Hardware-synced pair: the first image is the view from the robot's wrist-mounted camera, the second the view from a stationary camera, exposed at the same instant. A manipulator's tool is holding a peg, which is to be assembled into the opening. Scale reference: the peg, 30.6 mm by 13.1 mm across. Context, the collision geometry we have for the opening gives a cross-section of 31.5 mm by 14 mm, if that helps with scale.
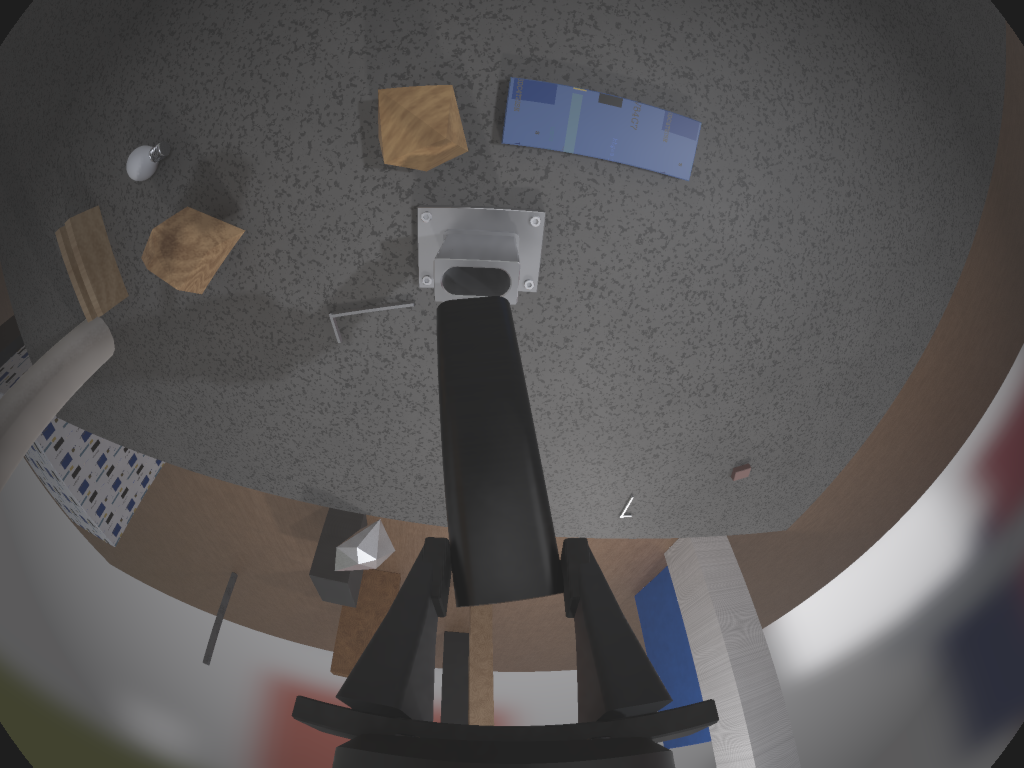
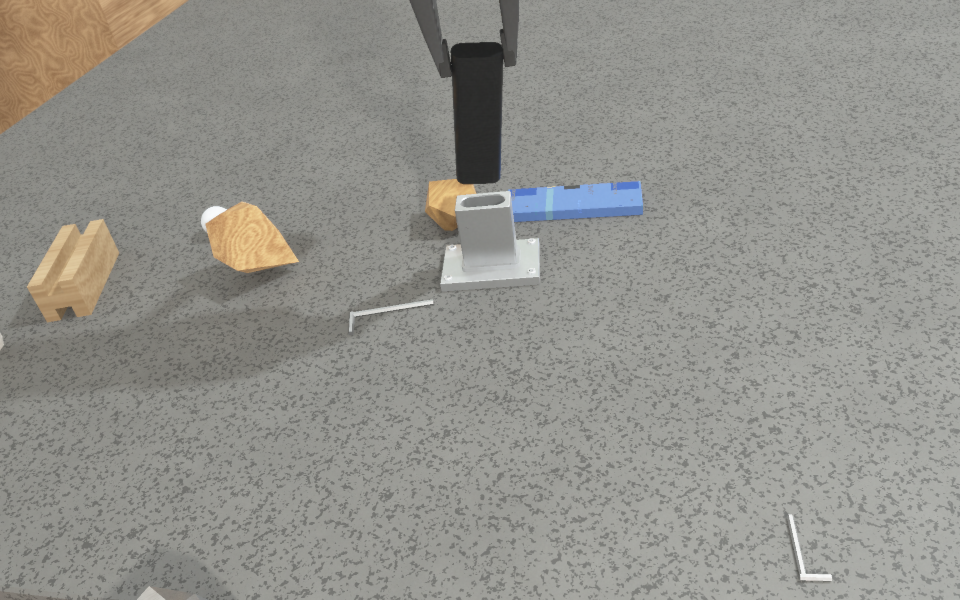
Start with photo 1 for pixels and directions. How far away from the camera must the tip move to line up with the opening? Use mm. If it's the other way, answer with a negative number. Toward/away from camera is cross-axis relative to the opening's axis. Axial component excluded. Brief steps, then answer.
Photo 1: tip at (473, 309), opening at (476, 282)
Photo 2: tip at (478, 176), opening at (482, 200)
Let g be the gap along the axis, d the offset away from photo 1's camera, and s the offset to the right in photo 1
s ≈ 0.4 mm
In photo 1 it looks 11.2 mm out along the axis: 0.36 g + 0.93 d = 11.2
In photo 2 it looks 16.6 mm out along the axis: 0.86 g - 0.49 d - 0.11 s = 16.6
Solving: g = 21.5 mm, d = 3.7 mm
Final answer: -3.7
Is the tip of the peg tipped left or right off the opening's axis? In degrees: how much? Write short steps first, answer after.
Tip at (473, 309)
50 mm back along its center line: (485, 415)
If it were straight, that would be at (464, 380)
The difference has a component of 26.0 px right
At about 3.17 px/mm, that's 26.0 / 3.17 = 8.2 mm
Its tail end leans asin(8.2 / 50) = 9° that way, so its tip points left
Final answer: Left, 9 degrees
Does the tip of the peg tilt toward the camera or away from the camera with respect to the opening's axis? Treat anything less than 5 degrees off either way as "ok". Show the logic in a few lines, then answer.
Tip at (473, 309)
50 mm back along its center line: (485, 415)
If it were straight, that would be at (464, 380)
The difference has a component of 39.7 px away from the camera
At about 2.49 px/mm, that's 39.7 / 2.49 = 15.9 mm
Its tail end leans asin(15.9 / 50) = 19° that way, so its tip points toward the camera
Final answer: Toward
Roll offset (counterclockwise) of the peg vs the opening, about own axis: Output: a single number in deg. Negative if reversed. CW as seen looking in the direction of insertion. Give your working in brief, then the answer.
Across its tip, its midline runs from (436, 312) to (509, 306)
Matched to the opening, that would run from (436, 311) to (509, 308)
So it's rolled about 4° counterclockwise
Final answer: +4
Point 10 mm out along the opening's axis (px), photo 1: (475, 290)
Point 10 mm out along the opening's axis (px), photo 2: (480, 188)
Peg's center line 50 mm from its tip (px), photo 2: (477, 124)
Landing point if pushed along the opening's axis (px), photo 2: (482, 203)
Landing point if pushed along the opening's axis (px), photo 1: (475, 290)
